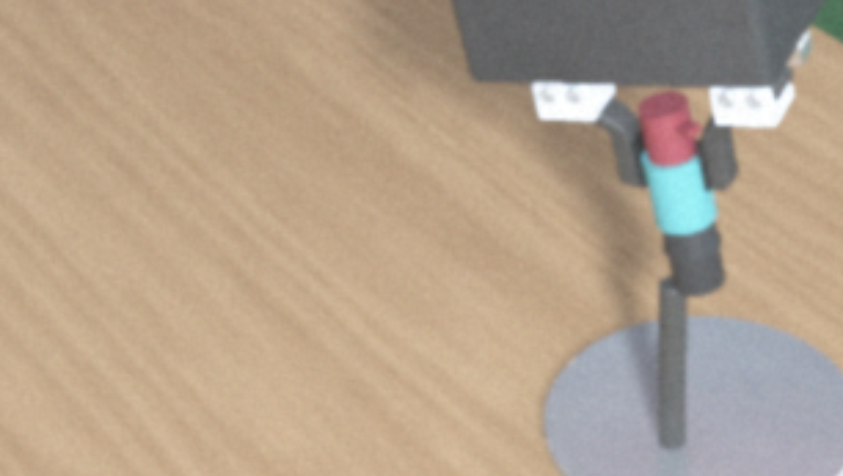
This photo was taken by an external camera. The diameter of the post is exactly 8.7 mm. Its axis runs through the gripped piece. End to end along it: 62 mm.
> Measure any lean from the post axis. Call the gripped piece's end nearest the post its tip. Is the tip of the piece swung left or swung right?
It's swung right.
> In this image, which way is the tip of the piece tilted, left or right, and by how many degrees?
Right, 10 degrees
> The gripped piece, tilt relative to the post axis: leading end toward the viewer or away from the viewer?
toward
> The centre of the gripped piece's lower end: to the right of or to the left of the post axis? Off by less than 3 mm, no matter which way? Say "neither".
right
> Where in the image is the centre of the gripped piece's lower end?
[700, 282]
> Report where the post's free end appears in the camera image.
[672, 283]
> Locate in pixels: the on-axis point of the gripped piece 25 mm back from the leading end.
[685, 212]
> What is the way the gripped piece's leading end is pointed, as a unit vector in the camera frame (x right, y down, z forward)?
[0.21, 0.82, 0.53]
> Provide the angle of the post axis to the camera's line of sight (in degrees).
52
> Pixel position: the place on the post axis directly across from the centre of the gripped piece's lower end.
[672, 278]
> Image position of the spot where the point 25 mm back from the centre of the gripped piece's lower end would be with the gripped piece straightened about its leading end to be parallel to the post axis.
[700, 213]
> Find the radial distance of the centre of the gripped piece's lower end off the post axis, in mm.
8.3
